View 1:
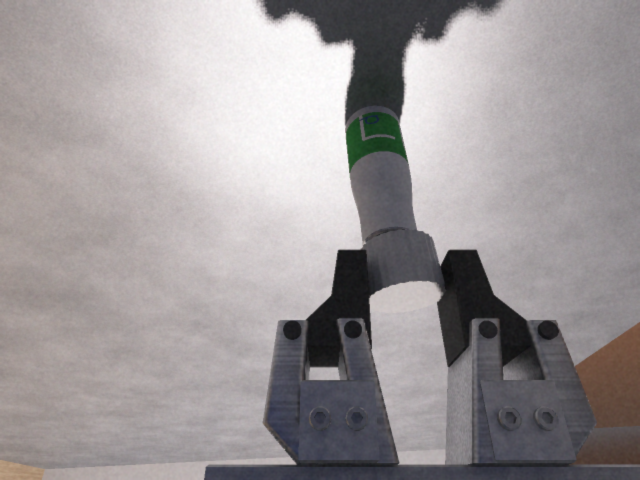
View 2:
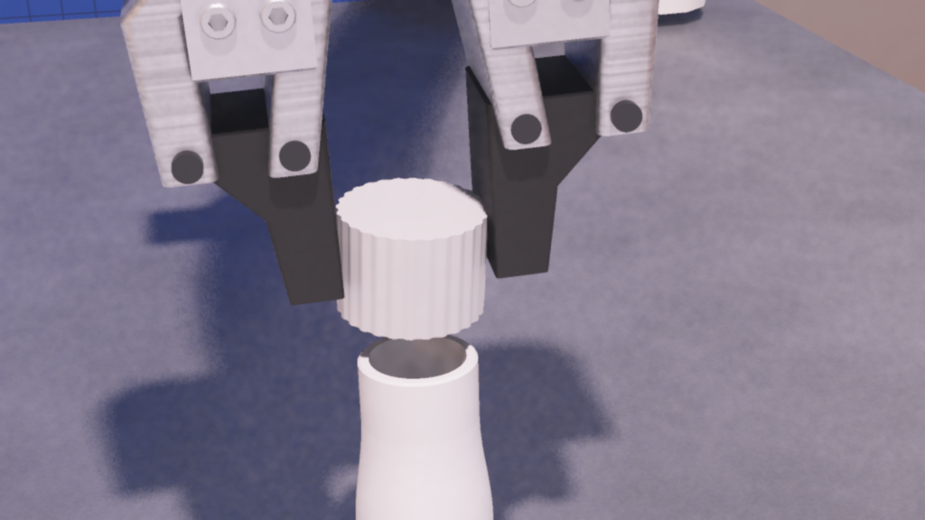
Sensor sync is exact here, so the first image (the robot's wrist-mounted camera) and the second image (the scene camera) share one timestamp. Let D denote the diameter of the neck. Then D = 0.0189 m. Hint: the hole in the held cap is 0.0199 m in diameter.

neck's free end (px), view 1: (390, 244)
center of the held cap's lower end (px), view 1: (396, 249)
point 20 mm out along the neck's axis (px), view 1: (399, 297)
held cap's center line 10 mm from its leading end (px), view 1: (402, 277)
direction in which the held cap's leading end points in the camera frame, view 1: [-0.09, -0.86, 0.50]
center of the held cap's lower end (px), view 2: (410, 303)
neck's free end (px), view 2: (417, 356)
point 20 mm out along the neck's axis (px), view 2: (412, 238)
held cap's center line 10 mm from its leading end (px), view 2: (411, 247)
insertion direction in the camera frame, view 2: [0.03, 0.92, 0.38]
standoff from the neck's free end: 6.3 mm
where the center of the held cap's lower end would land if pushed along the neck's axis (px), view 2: (412, 339)
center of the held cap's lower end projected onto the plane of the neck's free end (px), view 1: (393, 233)
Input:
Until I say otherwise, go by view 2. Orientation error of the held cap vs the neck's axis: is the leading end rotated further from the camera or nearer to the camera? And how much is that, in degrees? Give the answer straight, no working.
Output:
further, 4°
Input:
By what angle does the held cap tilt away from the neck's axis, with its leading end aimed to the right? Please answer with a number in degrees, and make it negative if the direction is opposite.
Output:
-3
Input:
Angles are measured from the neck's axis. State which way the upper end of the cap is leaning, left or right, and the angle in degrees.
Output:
Right, 3 degrees
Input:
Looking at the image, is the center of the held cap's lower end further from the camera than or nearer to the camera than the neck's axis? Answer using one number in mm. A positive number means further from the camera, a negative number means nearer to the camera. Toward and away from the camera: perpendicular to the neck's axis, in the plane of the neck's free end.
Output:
6.4
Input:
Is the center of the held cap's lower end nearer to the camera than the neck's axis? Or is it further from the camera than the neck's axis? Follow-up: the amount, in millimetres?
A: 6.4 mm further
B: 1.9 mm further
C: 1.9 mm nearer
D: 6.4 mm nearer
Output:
A
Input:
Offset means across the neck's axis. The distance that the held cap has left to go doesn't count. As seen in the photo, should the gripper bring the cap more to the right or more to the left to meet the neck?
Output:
It should bring it more to the right.
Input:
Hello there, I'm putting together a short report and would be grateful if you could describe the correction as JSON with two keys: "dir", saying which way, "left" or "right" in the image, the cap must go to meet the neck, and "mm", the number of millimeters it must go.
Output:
{"dir": "right", "mm": 0.8}
